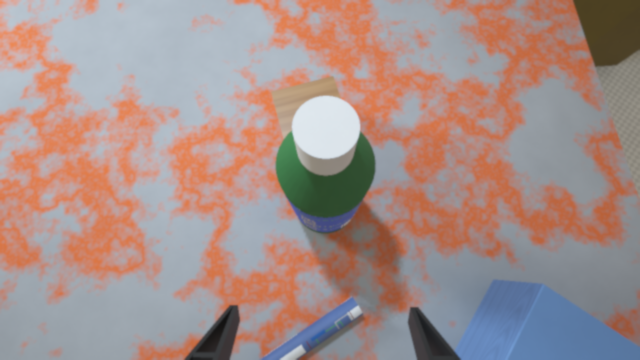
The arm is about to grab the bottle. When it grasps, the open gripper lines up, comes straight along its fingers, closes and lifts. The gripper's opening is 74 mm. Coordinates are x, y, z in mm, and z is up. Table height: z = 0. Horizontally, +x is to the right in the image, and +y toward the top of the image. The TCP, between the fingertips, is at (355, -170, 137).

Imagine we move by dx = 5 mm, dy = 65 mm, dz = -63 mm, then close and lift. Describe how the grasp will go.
It's held firmly, and lifts cleanly.

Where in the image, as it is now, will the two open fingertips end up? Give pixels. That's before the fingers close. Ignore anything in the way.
(277, 196) and (385, 197)

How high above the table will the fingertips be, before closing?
74 mm

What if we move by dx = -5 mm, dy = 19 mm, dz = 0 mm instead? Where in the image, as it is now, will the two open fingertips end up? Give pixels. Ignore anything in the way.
(231, 266) and (394, 268)

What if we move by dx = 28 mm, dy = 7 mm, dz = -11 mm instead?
(304, 292) and (461, 294)
